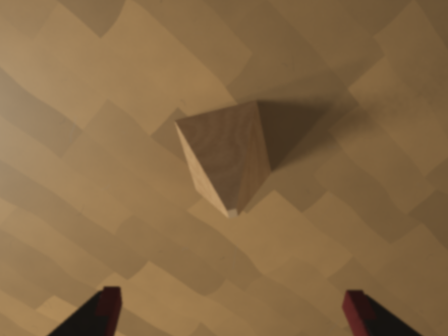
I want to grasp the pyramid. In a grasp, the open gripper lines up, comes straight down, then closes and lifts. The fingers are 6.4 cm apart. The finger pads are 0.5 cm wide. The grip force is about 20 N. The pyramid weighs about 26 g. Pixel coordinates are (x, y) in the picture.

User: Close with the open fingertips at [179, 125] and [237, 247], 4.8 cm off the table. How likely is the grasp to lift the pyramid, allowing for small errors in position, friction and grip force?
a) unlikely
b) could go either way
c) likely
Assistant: b
